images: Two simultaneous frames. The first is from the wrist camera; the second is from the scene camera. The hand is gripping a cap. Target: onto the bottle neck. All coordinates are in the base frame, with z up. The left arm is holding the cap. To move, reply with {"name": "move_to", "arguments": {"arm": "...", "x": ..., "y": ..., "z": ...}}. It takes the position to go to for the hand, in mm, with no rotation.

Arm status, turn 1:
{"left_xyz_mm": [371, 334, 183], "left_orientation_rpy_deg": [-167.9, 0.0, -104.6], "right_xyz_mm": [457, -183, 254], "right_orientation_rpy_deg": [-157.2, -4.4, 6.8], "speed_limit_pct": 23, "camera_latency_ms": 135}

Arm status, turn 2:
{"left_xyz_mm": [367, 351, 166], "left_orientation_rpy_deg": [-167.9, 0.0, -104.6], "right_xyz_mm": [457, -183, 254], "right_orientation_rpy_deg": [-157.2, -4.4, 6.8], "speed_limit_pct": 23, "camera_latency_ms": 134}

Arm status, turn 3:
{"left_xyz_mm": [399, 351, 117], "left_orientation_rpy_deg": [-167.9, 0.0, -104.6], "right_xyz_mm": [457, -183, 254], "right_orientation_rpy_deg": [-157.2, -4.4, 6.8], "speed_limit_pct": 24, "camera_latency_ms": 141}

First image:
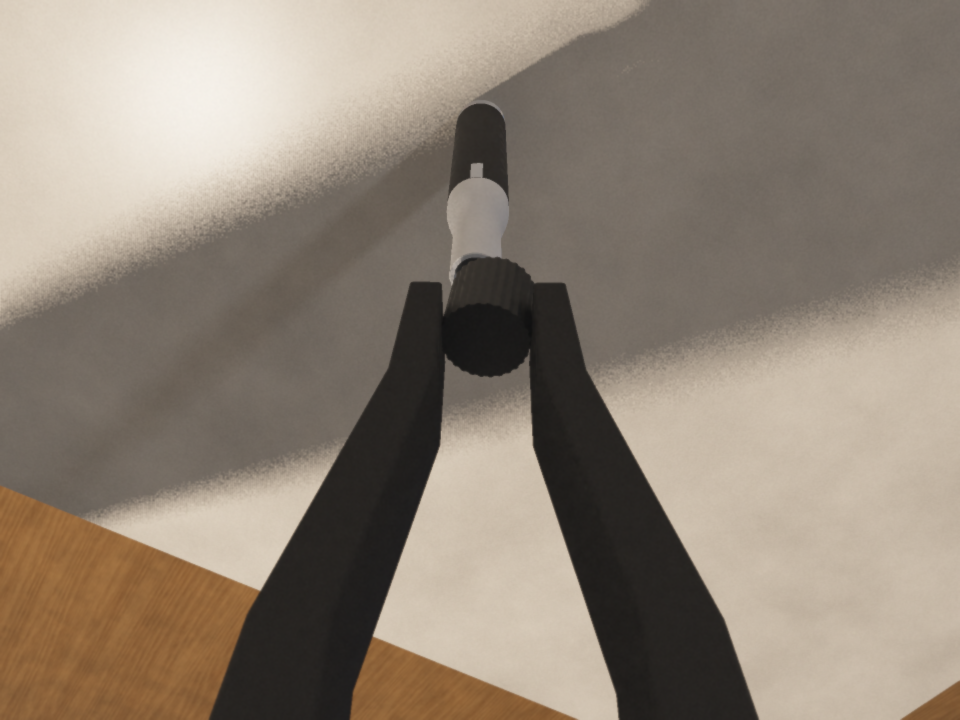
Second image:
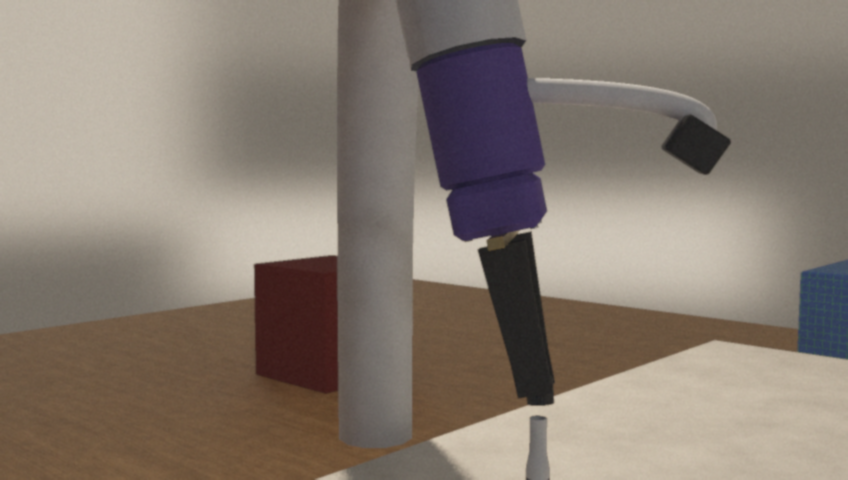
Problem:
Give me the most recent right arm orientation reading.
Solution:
[-157.2, -4.4, 6.8]
